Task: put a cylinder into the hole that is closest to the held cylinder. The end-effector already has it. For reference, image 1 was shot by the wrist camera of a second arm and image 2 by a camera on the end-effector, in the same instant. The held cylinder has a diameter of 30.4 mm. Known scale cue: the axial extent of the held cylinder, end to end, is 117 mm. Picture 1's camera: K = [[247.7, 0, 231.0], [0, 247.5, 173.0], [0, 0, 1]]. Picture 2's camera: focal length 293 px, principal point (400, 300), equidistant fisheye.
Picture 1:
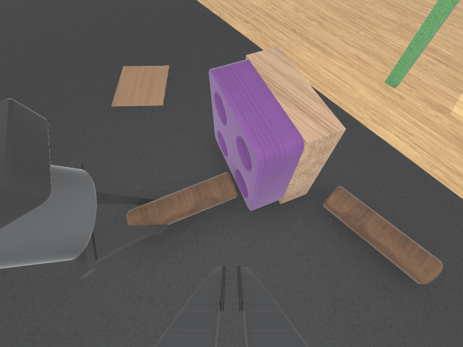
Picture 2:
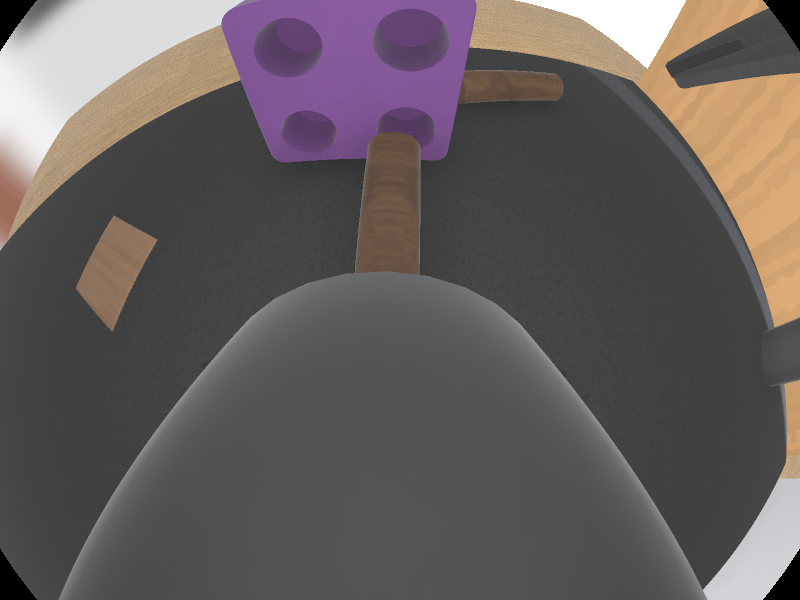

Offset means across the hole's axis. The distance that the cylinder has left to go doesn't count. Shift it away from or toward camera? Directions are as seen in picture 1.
Toward
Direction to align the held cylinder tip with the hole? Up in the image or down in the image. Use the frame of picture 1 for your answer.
Down
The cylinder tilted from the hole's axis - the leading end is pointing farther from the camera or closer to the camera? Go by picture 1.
Closer
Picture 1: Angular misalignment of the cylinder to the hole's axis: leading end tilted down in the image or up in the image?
Up
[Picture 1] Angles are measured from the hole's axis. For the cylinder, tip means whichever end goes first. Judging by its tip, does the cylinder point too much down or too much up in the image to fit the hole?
up
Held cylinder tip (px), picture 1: (233, 183)
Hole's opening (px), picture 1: (241, 183)
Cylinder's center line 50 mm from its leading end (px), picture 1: (190, 200)
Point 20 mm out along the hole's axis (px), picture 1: (224, 189)
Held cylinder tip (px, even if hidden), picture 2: (394, 147)
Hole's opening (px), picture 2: (406, 130)
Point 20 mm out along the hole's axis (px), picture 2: (405, 153)
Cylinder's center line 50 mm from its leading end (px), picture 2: (389, 220)
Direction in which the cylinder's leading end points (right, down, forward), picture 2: [0.04, -0.98, 0.22]
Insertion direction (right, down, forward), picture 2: [0.02, -0.95, 0.32]
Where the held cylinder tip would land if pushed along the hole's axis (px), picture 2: (394, 139)
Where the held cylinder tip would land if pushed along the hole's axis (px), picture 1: (239, 181)
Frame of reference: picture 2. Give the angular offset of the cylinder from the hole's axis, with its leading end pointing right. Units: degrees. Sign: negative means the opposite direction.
1
